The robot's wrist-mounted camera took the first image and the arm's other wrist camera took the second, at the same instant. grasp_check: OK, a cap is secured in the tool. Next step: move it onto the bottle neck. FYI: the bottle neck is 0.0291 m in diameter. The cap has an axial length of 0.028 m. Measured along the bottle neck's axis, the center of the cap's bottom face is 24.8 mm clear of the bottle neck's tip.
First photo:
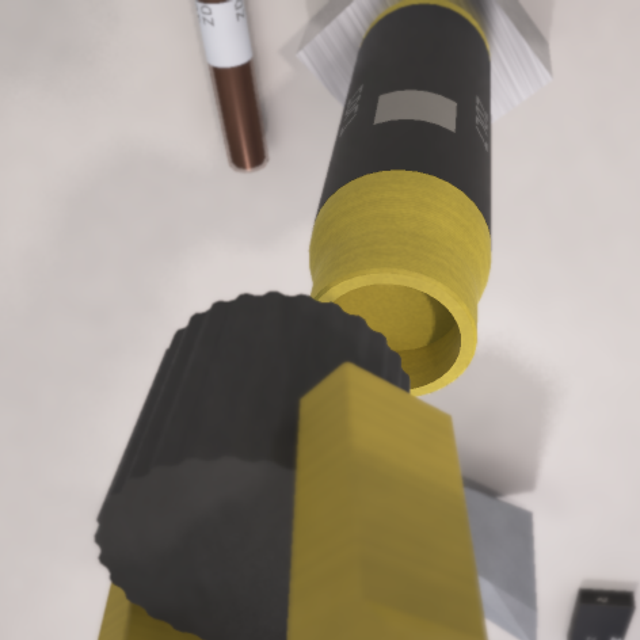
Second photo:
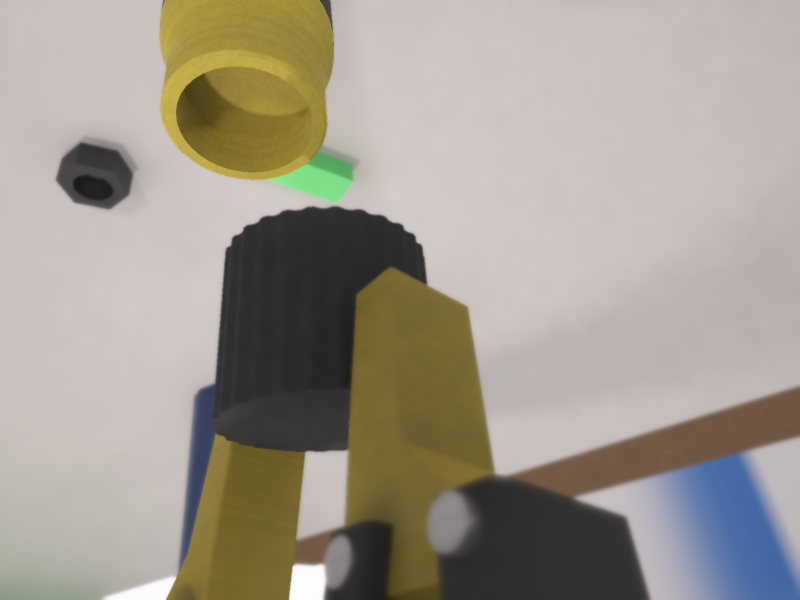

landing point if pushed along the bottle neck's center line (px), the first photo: (313, 283)
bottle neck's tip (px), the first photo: (389, 340)
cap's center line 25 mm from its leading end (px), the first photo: (255, 541)
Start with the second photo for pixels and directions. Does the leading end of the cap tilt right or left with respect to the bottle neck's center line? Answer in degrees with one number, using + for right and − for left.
1
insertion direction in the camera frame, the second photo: [-0.11, -0.84, 0.54]
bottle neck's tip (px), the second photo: (246, 124)
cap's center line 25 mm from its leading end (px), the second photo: (328, 403)
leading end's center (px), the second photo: (326, 265)
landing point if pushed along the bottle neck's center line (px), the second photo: (321, 163)
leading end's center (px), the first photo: (286, 396)
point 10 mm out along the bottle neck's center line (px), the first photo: (383, 383)
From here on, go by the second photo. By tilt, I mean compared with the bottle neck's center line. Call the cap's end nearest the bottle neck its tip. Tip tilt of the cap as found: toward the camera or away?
As found, the tip is tilted 6° toward the camera.
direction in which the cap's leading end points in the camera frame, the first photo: [0.07, -0.66, 0.74]
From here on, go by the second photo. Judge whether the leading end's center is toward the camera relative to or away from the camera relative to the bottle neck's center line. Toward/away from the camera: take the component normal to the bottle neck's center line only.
away
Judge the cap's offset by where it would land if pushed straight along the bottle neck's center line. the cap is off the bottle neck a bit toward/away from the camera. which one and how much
away, 8.9 mm
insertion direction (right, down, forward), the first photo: [0.11, -0.73, 0.68]
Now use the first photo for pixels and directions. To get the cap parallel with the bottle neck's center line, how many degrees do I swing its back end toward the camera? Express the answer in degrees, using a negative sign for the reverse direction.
-6
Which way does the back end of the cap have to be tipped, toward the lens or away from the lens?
Away from the lens
